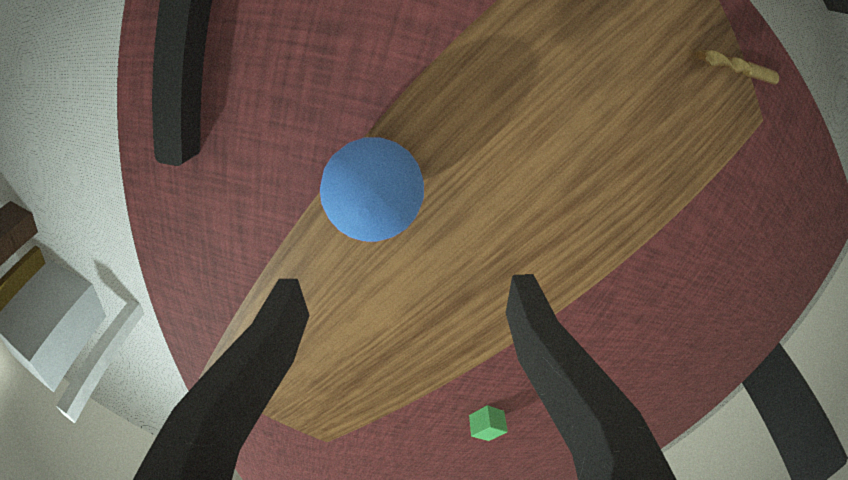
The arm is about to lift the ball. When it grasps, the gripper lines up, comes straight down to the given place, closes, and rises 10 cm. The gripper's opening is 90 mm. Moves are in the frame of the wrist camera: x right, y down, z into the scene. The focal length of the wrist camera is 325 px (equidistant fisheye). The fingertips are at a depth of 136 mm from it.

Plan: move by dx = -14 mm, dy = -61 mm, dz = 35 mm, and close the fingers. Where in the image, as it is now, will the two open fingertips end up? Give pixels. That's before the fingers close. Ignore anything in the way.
(304, 177) and (465, 171)

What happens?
It's held firmly, and lifts cleanly.
